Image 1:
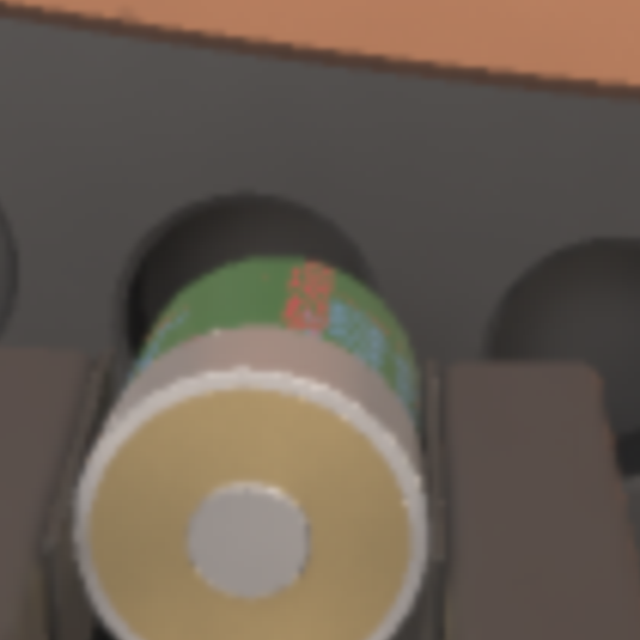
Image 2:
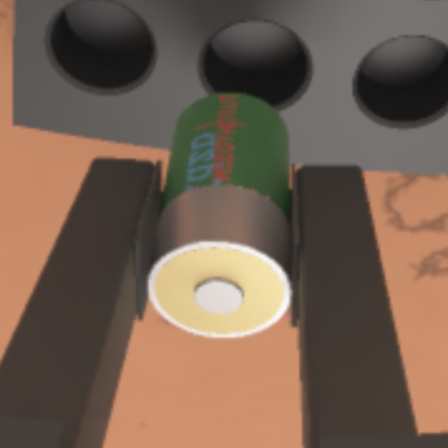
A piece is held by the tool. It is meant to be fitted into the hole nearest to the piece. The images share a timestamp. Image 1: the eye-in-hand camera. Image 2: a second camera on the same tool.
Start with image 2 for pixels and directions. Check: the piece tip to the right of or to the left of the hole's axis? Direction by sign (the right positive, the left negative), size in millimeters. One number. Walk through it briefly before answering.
Tip at (231, 138), hole at (255, 69)
Gap along the axis ≈ 30.9 mm
Pushed straight in, it lands at (236, 68)
Its miss has a component of 18.5 px to the left
Scale that way ≈ 3.96 px/mm
Offset = 18.5 / 3.96 = 4.7 mm
Answer: -4.7
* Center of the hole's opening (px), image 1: (247, 324)
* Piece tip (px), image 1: (279, 388)
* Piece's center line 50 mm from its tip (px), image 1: (249, 538)
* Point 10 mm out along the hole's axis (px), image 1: (242, 343)
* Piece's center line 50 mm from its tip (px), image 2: (218, 293)
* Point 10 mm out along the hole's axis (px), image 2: (254, 90)
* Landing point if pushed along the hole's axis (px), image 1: (291, 325)
